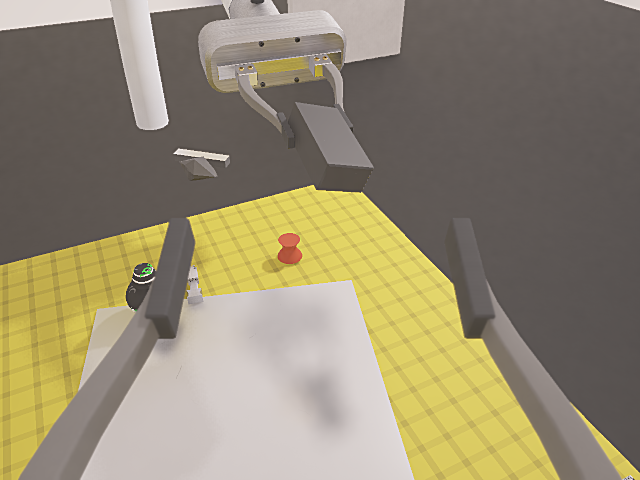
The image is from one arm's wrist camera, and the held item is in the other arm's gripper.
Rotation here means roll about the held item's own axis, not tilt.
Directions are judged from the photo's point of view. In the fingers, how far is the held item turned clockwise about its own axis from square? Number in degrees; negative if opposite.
+18
